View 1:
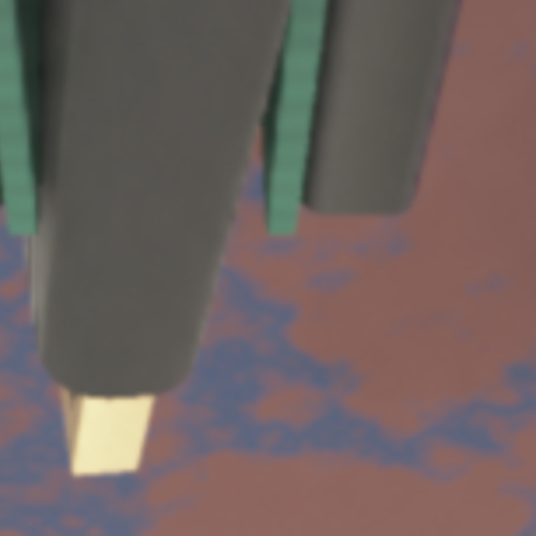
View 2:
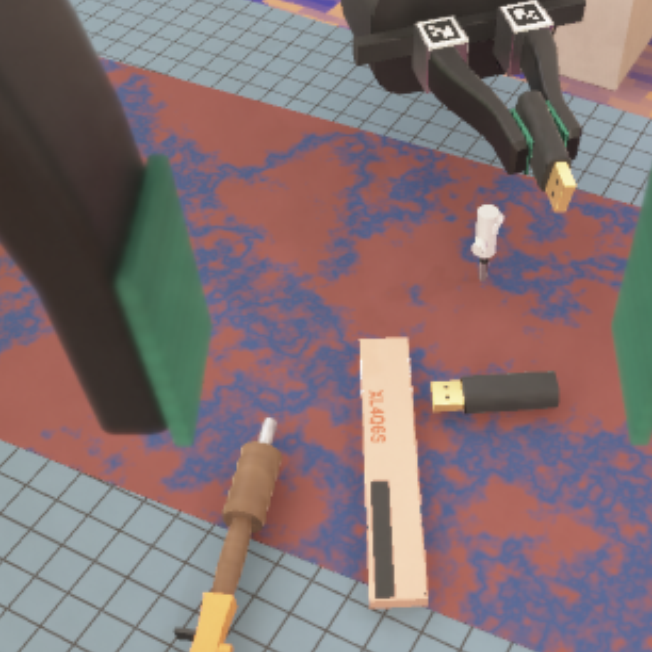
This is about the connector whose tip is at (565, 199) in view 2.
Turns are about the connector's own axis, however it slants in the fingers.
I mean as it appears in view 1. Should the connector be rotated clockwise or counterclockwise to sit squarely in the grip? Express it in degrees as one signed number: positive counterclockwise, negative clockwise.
-9
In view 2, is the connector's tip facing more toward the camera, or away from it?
toward
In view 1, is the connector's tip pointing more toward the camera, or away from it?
away
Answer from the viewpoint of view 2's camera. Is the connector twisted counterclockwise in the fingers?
no
